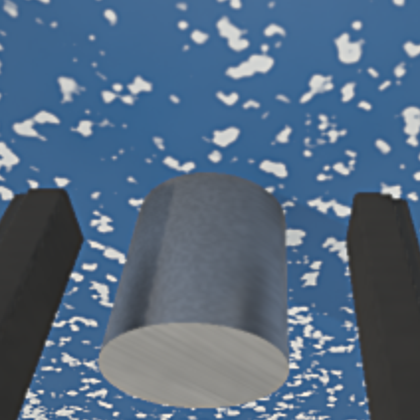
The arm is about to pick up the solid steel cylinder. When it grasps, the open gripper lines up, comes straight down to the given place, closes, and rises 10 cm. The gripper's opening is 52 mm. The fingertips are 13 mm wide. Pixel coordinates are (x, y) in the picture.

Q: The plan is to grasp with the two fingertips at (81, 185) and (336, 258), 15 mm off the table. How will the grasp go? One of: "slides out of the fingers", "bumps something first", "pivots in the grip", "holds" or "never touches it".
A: slides out of the fingers
